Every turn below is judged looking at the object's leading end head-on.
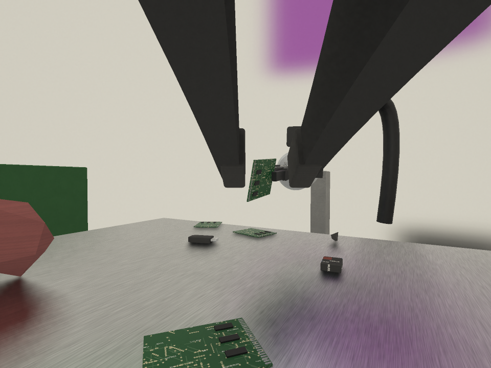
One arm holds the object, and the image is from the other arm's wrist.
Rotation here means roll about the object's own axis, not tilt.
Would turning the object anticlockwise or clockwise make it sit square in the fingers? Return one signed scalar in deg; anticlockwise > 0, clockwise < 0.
10
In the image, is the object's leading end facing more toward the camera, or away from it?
Toward
